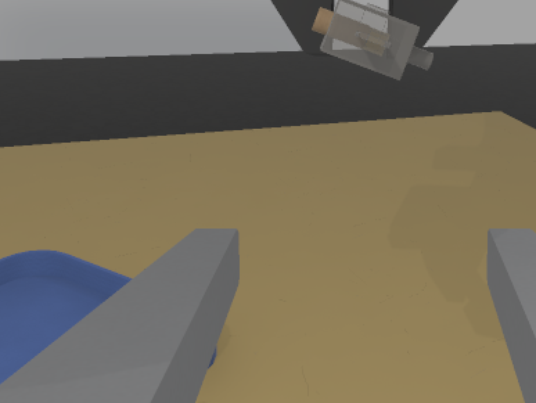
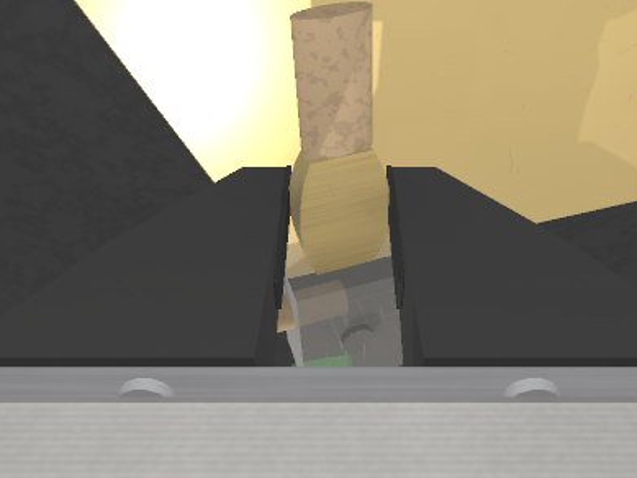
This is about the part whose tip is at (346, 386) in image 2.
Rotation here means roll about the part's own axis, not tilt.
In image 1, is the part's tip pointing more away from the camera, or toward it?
toward
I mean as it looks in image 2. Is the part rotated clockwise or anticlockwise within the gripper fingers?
anticlockwise
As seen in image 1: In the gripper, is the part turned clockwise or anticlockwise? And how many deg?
19° clockwise
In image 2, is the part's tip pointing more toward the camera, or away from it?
away
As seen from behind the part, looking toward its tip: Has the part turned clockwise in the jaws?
no
